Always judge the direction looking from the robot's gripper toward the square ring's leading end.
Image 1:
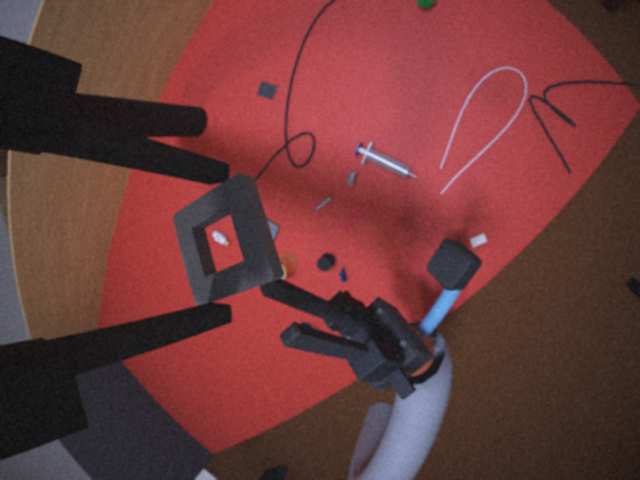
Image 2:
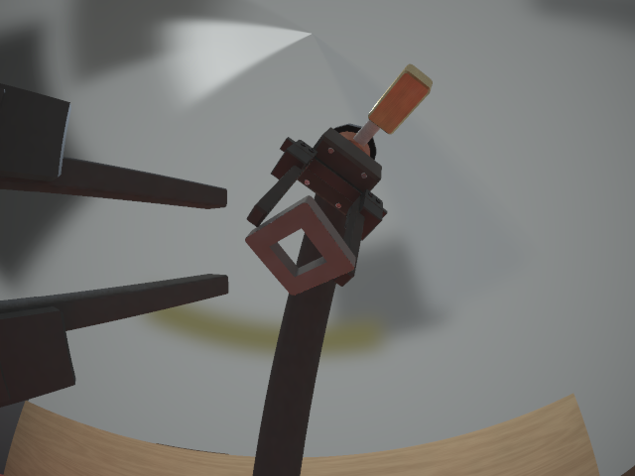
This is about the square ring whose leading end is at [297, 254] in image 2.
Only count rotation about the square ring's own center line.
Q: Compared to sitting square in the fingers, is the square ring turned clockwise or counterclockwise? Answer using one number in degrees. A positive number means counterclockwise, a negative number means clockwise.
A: +19

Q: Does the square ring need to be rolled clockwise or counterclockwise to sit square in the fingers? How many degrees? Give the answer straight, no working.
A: Clockwise, 19°

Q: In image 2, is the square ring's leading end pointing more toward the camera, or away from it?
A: Toward
